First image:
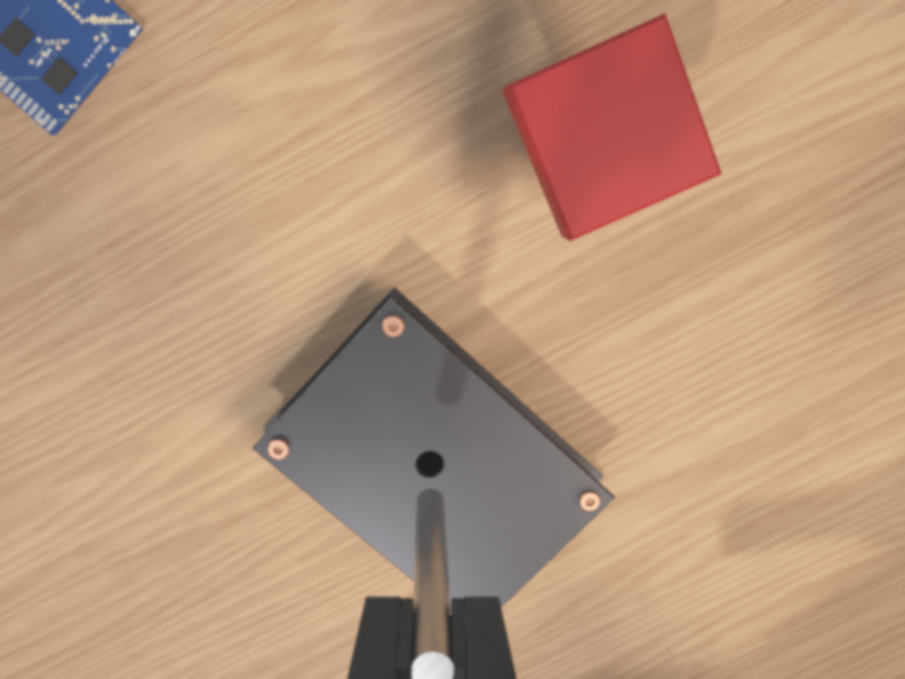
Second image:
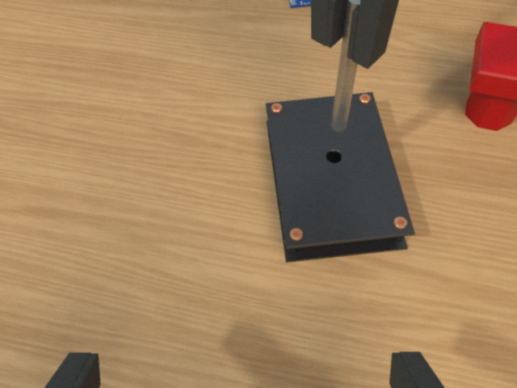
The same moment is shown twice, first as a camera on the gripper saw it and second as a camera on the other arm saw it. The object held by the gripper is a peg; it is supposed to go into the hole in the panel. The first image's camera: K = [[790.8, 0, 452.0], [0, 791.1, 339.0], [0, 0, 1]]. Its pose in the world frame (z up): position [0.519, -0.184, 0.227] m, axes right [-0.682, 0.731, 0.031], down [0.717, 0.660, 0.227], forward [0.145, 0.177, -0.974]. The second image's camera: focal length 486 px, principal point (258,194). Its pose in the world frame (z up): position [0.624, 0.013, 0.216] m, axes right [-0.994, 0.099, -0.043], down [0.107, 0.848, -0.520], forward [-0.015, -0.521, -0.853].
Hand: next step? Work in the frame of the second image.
It's lined up and straight, so slide it straight in.
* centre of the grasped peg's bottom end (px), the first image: (430,501)
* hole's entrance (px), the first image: (430,464)
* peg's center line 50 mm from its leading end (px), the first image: (431,612)
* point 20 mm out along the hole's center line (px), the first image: (430,494)
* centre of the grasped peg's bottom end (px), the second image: (338,125)
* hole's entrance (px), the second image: (334,156)
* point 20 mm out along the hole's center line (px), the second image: (338,131)
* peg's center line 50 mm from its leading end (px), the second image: (352,38)
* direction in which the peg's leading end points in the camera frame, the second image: [0.04, 0.52, 0.85]
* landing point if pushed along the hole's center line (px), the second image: (333,156)
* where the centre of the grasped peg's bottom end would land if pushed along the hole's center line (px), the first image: (430,465)
